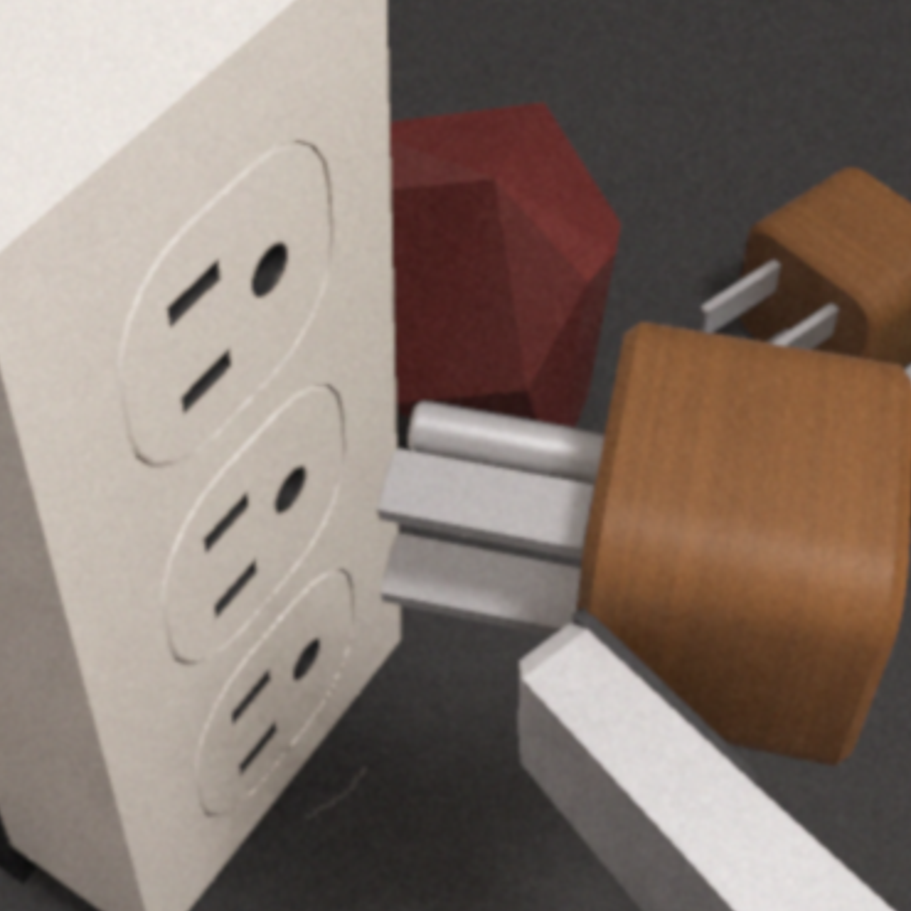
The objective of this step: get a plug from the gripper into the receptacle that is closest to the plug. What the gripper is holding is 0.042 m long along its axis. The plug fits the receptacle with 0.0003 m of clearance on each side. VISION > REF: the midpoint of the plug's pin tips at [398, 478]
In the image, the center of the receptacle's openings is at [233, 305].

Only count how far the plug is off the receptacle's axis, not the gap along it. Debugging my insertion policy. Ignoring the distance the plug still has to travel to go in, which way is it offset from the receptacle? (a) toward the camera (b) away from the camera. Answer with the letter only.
a
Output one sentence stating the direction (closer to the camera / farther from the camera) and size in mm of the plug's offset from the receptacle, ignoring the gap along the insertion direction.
The plug is 5.8 mm closer to the camera.
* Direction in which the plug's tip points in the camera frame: [-0.97, -0.16, 0.18]
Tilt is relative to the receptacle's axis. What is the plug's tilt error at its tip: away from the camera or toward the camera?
The tip is off by 12° toward the camera.
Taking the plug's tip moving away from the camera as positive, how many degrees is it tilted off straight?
-12°
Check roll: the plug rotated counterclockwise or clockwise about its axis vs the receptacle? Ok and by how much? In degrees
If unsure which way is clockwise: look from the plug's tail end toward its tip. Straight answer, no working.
2 deg counterclockwise
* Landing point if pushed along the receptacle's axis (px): [173, 356]
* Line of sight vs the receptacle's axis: 62 deg
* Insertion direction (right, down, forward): [-0.82, -0.39, 0.42]
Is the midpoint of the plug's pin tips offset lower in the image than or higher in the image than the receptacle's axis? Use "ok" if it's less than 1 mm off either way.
Lower
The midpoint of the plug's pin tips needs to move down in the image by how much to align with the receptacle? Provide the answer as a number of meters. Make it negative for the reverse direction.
-0.0069
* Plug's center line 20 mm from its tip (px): [624, 521]
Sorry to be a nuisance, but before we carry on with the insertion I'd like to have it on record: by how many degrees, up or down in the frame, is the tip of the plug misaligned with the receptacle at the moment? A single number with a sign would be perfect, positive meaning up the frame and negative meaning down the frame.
-17°
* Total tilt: 21 deg
